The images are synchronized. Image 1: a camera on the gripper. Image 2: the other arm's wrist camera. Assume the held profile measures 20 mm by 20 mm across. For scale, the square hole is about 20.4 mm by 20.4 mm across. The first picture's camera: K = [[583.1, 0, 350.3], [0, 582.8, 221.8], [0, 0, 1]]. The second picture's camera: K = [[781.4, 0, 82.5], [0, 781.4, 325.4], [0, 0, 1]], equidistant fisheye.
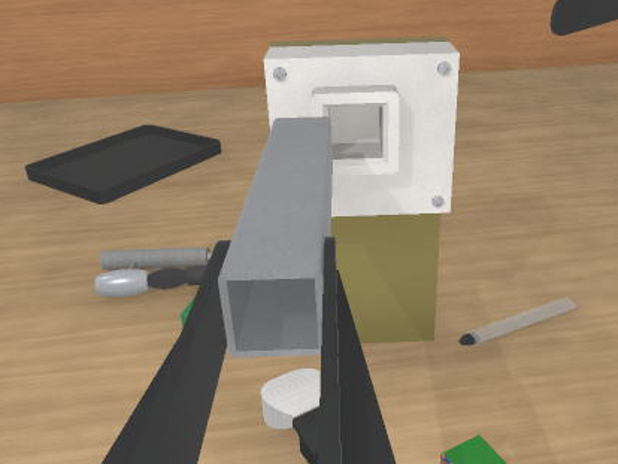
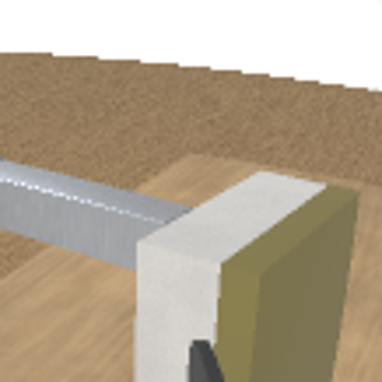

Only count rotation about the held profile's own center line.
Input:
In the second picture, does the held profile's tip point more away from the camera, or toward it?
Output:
toward
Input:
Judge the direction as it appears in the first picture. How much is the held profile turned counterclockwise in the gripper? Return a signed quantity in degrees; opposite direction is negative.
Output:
0.0
